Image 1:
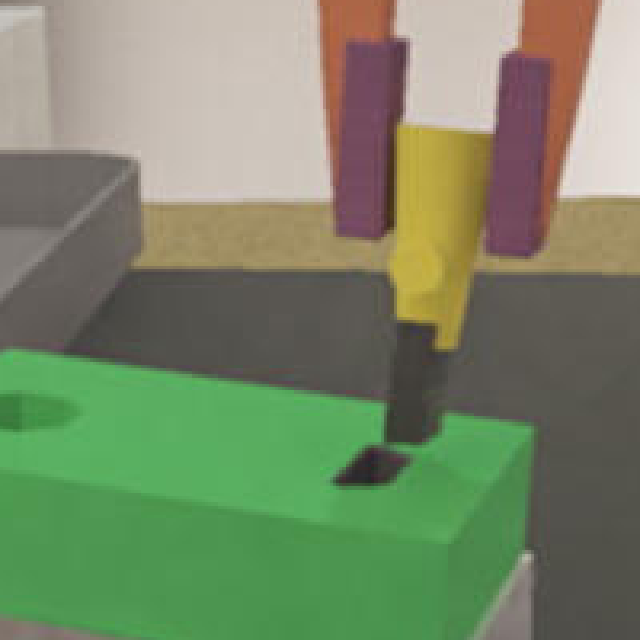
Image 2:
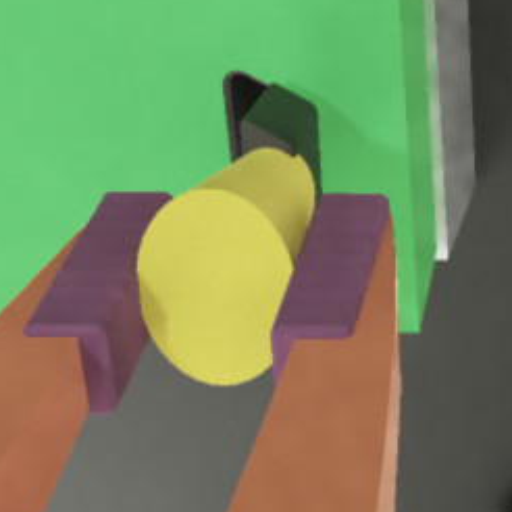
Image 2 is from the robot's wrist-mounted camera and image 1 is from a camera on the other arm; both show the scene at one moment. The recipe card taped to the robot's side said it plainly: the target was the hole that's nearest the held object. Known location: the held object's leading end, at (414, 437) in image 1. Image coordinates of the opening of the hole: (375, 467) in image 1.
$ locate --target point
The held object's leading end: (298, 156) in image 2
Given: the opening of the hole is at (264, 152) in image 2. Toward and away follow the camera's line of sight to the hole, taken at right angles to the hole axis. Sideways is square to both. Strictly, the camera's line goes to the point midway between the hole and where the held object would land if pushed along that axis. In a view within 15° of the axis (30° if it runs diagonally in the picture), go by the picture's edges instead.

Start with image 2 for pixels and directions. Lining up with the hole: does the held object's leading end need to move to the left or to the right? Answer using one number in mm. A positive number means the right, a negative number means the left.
-3.1
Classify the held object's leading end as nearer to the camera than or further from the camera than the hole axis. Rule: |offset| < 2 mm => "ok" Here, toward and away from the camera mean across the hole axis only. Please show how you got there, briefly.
Image 2: leading end at (298, 156), hole at (264, 152)
Image 1: leading end at (414, 437), hole at (375, 467)
Let g be the gap along the axis, d the offset away from image 2's camera, and s the offset to the right in image 2
s ≈ 3.1 mm
In image 2 it looks -0.9 mm out along the axis: 0.47 g + 0.88 d - 0.02 s = -0.9
In image 1 it looks 3.7 mm out along the axis: 0.95 g - 0.25 d - 0.21 s = 3.7
Solving: g = 3.8 mm, d = -3.0 mm
=> Nearer
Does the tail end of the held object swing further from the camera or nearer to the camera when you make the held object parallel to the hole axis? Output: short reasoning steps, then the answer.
If it were straight, the held object would be seen about 27° from end-on
It's seen about 19° from end-on
Its tail end leans 27 - 19 = 8° nearer to the camera, so its leading end points further from the camera
=> Further
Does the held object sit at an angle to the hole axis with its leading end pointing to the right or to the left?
Right
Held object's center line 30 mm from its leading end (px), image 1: (445, 179)
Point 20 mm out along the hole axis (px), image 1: (386, 301)
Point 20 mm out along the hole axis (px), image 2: (221, 249)
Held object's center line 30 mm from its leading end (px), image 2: (232, 263)
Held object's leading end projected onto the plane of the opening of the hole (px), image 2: (305, 139)
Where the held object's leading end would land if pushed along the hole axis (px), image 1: (411, 468)
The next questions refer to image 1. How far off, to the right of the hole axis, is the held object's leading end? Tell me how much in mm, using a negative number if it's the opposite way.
+4.3
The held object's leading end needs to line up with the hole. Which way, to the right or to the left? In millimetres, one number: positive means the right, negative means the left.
-4.3
